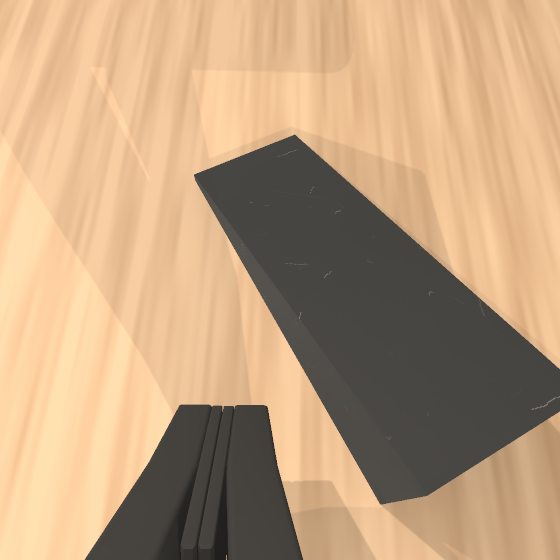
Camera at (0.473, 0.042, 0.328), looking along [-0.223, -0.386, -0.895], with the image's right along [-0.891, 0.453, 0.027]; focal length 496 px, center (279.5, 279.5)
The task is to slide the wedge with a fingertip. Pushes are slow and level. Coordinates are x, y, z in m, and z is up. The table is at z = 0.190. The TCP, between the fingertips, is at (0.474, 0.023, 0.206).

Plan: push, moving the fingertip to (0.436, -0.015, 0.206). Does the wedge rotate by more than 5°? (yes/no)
yes

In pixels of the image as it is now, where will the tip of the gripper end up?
(294, 255)

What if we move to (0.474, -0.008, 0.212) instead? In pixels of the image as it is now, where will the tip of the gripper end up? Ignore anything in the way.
(169, 324)

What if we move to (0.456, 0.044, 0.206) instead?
(338, 493)
